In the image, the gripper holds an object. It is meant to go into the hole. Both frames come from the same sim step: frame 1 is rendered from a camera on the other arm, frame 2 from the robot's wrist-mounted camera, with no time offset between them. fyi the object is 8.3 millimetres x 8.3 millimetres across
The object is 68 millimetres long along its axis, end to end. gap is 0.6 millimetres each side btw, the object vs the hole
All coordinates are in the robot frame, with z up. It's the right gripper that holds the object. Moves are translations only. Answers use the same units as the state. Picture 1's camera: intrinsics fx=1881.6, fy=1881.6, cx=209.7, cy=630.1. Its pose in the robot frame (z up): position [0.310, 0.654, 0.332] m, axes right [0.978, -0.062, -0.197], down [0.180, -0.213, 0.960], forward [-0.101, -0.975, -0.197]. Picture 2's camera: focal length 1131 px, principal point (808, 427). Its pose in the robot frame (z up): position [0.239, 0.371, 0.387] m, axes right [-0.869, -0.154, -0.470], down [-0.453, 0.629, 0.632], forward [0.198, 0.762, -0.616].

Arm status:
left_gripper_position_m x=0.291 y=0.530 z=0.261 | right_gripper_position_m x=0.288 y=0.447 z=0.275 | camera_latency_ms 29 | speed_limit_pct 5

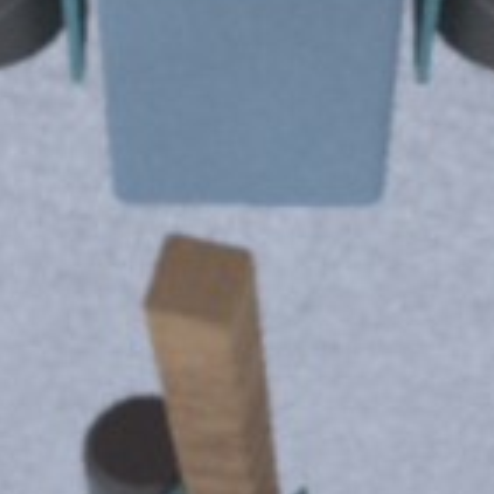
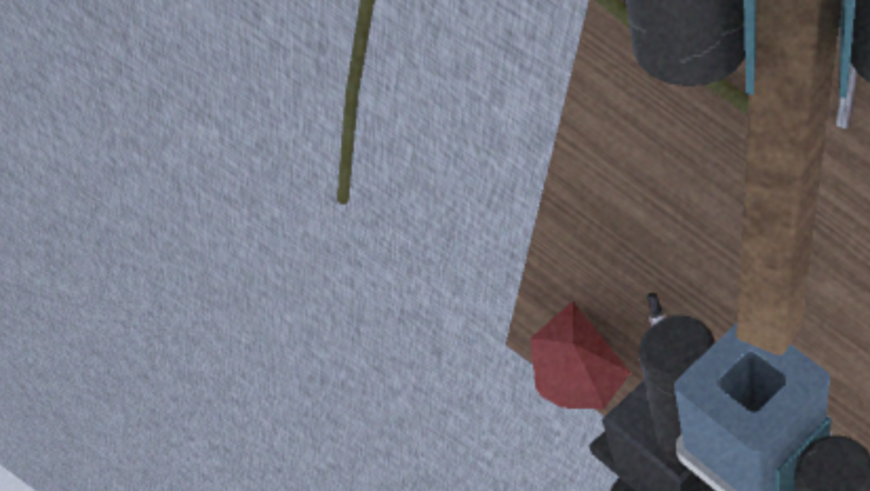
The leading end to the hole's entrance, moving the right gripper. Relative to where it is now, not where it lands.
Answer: x=0.004 y=0.021 z=-0.007
